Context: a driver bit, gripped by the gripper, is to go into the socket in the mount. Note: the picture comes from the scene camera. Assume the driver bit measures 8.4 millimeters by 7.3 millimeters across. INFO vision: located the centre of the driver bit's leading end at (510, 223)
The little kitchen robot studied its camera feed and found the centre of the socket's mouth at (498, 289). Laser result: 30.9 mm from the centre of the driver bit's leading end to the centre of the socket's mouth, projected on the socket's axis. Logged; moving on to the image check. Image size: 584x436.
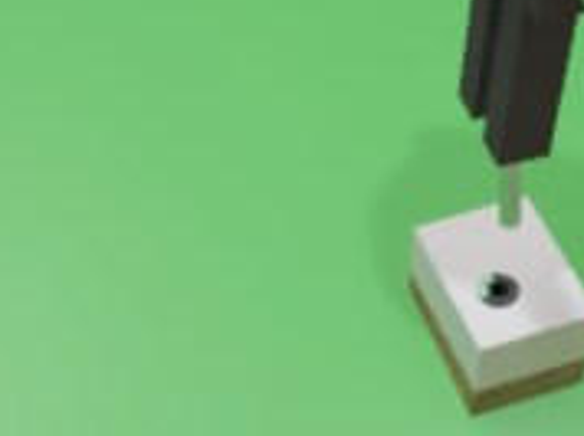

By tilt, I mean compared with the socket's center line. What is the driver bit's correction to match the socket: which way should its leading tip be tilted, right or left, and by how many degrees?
Left, 6 degrees

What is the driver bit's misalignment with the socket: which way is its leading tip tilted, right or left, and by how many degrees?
Right, 6 degrees

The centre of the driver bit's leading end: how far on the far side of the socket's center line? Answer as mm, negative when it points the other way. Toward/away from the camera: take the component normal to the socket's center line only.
+5

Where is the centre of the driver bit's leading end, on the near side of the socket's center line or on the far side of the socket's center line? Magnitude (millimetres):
5 mm to the far side

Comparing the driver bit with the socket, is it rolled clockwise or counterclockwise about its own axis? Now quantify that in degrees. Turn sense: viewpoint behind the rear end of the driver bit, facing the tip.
Can't tell exactly from this view: probably between 33 degrees clockwise and 9 degrees counterclockwise. I'd look again from closer, or from another side.

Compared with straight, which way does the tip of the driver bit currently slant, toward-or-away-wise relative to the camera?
Toward the camera

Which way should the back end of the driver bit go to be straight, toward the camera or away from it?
Toward the camera, by 10°.
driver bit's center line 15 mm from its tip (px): (509, 189)
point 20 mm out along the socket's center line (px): (502, 253)
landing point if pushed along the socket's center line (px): (502, 278)
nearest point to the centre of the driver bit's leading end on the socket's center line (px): (505, 233)
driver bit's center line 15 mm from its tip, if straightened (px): (513, 194)
